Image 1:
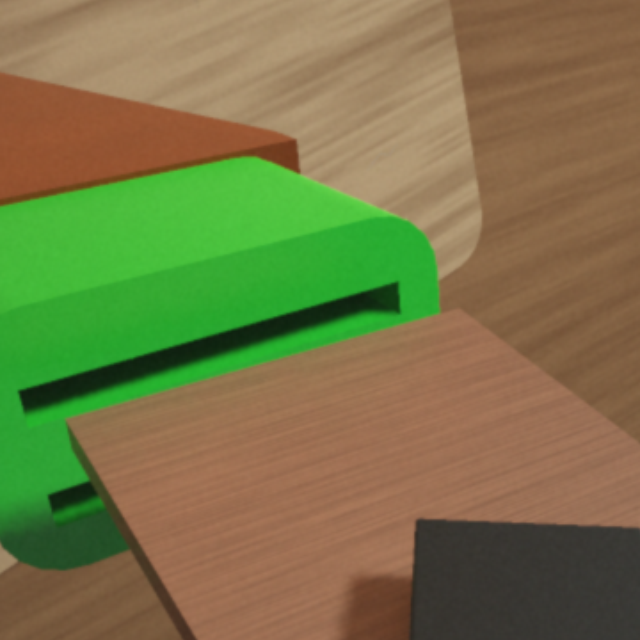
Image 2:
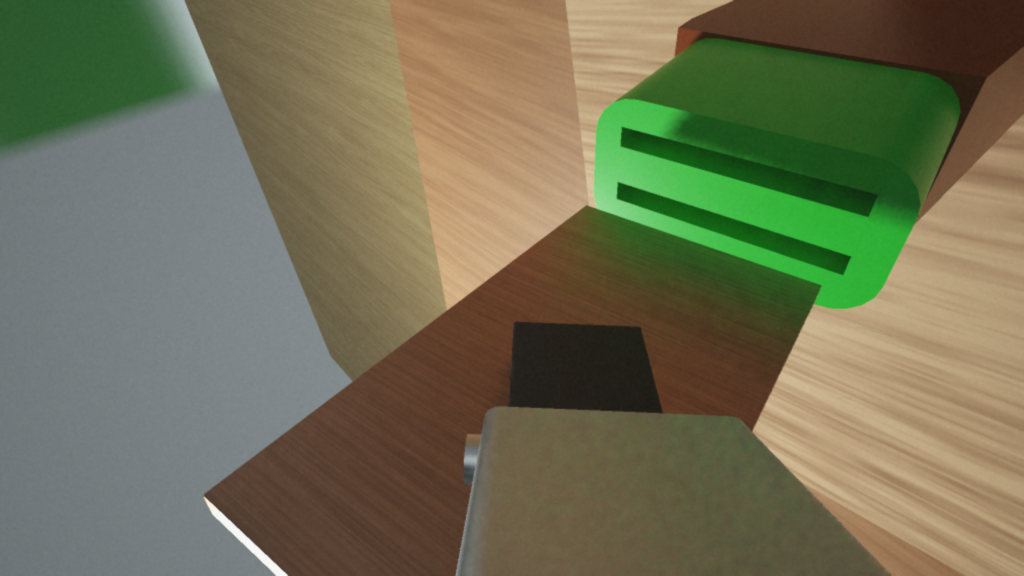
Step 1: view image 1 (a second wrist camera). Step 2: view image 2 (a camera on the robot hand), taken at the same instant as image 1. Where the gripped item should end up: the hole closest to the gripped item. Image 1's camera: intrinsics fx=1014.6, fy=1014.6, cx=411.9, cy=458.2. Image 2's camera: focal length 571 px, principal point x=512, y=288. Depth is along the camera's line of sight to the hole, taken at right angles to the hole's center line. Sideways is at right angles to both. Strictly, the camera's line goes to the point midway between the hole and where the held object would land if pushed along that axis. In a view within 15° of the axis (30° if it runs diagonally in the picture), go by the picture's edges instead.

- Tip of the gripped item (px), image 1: x=280, y=372
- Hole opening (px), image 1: x=228, y=348
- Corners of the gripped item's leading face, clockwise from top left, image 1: x=64, y=418, x=458, y=307, x=456, y=334, x=71, y=448
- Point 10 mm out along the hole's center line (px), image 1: x=261, y=374
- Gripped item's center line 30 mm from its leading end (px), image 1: x=403, y=501
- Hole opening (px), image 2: x=720, y=224
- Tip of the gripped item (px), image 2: x=691, y=249
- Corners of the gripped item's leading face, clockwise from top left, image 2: x=586, y=204, x=822, y=284, x=815, y=301, x=585, y=220
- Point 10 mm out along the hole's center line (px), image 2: x=702, y=246
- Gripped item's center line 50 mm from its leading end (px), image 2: x=576, y=378
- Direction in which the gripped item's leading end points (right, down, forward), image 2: [0.59, -0.47, 0.66]
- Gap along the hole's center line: 11.8 mm
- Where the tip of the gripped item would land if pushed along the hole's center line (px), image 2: x=712, y=223
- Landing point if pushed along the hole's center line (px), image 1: x=240, y=342
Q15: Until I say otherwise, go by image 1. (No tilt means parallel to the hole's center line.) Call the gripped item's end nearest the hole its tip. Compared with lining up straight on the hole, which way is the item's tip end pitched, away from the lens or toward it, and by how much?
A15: Toward the lens, 4°
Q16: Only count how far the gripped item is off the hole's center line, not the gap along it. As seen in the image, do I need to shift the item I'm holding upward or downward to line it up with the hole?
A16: downward
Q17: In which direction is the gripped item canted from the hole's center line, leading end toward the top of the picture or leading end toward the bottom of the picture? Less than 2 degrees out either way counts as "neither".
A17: Up
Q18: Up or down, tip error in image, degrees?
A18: Up 6°
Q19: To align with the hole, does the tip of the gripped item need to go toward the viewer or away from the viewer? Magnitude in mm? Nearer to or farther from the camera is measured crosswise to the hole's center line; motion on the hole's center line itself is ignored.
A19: Toward, 1.0 mm
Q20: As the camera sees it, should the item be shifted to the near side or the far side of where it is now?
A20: the near side
